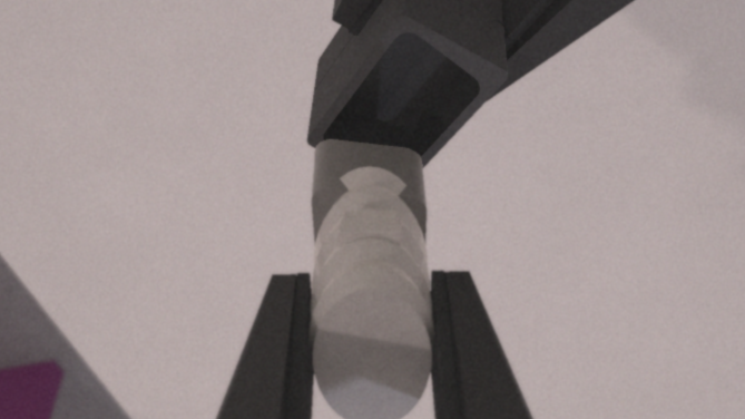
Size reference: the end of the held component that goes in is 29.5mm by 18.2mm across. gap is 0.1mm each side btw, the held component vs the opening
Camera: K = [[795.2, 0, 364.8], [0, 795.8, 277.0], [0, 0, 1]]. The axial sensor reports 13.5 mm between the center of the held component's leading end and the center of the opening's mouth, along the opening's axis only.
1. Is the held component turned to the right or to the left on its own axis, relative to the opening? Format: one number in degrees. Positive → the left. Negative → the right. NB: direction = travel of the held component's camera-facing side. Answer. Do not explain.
32
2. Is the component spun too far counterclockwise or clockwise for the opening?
Counterclockwise
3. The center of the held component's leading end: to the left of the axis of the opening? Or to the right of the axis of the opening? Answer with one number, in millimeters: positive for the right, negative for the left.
-4.9
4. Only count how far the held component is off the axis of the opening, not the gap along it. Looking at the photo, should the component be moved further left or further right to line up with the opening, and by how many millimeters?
Further right, 4.9 mm
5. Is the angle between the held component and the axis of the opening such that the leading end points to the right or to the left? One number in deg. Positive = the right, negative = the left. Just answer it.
-3
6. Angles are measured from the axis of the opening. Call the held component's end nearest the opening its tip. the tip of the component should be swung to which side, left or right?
right
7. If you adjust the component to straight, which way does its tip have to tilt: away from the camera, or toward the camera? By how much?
Toward the camera, 10 degrees
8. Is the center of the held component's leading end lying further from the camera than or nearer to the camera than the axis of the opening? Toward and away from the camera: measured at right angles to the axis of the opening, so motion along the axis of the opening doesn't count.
Further
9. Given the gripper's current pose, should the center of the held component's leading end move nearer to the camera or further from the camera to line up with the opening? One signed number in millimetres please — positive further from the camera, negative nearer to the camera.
-10.6
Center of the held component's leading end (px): (369, 205)
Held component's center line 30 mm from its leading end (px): (371, 326)
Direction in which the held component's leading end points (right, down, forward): [-0.01, -0.68, 0.73]
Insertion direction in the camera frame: [0.06, -0.80, 0.60]
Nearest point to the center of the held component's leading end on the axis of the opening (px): (399, 164)
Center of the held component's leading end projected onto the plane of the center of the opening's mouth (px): (373, 152)
